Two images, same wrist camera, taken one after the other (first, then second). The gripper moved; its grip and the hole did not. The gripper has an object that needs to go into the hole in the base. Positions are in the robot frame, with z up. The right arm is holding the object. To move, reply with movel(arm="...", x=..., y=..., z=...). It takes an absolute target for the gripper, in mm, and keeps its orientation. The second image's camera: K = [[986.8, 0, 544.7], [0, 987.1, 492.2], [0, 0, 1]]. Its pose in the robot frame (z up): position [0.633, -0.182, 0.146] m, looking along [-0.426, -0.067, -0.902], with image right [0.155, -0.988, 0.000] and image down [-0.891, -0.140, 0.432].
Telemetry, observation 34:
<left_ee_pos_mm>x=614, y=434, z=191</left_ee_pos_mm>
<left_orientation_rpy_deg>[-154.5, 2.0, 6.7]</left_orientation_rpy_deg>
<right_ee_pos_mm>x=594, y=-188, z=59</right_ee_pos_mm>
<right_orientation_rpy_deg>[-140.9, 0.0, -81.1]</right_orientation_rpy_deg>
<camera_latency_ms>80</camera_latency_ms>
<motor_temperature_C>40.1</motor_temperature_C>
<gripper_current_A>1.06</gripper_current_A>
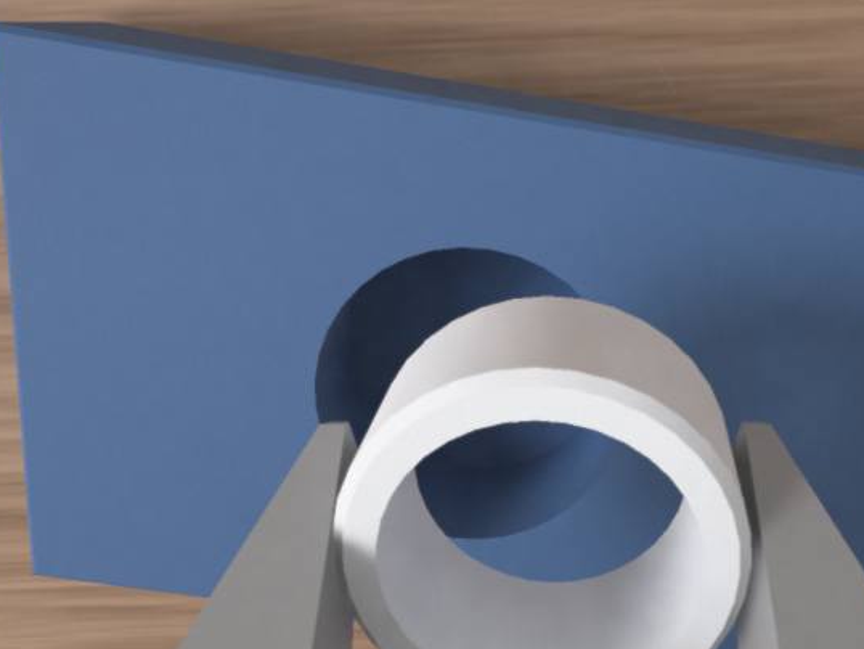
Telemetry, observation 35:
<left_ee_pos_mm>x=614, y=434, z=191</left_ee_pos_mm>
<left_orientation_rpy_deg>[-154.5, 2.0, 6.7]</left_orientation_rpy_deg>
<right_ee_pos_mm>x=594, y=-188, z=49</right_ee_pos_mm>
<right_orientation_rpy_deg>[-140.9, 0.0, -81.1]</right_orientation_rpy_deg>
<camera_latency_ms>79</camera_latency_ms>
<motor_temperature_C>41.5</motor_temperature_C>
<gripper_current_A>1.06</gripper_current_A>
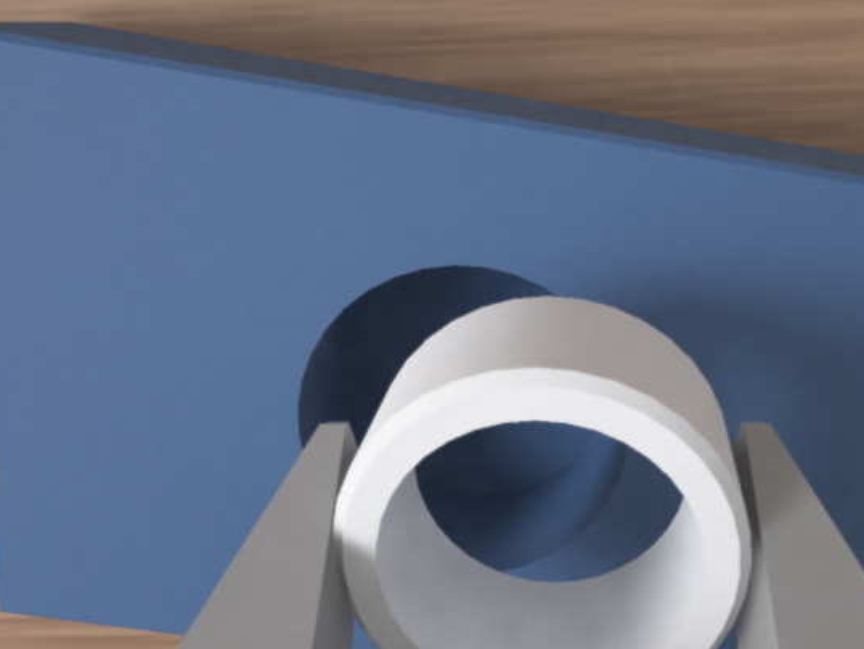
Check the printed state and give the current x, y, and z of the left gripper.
x=614, y=434, z=191
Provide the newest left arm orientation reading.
[-154.5, 2.0, 6.7]
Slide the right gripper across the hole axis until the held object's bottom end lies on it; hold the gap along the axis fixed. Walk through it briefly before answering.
Now at x=594, y=-188, z=49
Move by x=-2, y=10, z=0
x: 594 - 2 = 592
y: -188 + 10 = -178
z: 49 + 0 = 49
Final answer: movel(arm="right", x=592, y=-178, z=49)
